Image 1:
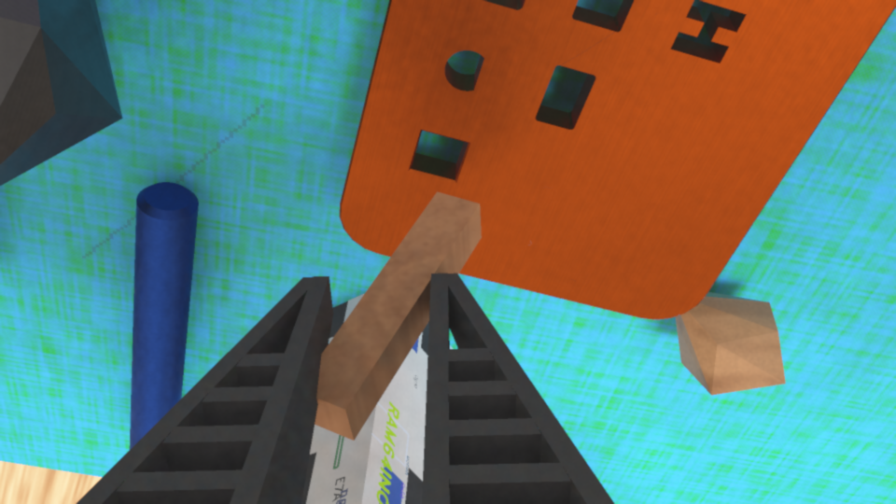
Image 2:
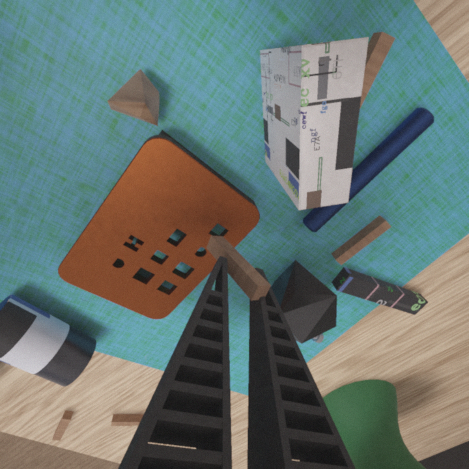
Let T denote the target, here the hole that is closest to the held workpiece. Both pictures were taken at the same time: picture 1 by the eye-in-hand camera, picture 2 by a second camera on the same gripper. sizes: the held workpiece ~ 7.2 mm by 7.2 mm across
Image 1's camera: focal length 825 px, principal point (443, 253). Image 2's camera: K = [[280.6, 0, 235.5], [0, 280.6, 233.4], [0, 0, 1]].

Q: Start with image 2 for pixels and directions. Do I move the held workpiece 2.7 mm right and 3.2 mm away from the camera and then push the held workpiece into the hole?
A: Not yet. Swing the held workpiece's tail end 24 degrees left and 5 degrees toward the camera, pivoting on its leading end. Turn it 17 degrees clockwise, as seen from its tail end. Then make that move, and guide it straight in.
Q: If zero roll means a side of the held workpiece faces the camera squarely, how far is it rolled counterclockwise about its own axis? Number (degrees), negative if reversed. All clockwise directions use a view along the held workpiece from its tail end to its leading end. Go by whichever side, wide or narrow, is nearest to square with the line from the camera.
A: 35
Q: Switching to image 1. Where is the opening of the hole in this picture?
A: (439, 157)
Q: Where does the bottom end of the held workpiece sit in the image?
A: (459, 214)
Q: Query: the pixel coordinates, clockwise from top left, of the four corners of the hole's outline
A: (422, 131), (468, 143), (455, 181), (410, 170)
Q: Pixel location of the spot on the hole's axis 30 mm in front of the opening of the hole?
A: (426, 274)
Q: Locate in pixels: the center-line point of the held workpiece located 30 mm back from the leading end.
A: (362, 359)
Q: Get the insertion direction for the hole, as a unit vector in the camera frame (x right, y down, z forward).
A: [0.05, -0.63, 0.77]
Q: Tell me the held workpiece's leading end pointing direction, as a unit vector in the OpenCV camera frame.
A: [0.44, -0.67, 0.60]
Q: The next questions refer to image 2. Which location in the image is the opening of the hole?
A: (218, 232)
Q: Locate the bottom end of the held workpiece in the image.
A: (214, 242)
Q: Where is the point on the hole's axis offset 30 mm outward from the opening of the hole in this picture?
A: (223, 266)
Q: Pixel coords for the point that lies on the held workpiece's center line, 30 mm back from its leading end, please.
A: (248, 278)
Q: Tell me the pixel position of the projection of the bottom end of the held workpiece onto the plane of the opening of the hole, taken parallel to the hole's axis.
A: (213, 227)
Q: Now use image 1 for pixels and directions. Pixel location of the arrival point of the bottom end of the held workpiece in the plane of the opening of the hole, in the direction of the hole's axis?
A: (462, 165)
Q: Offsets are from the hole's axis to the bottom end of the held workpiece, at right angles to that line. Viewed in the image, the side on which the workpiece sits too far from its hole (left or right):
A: Right
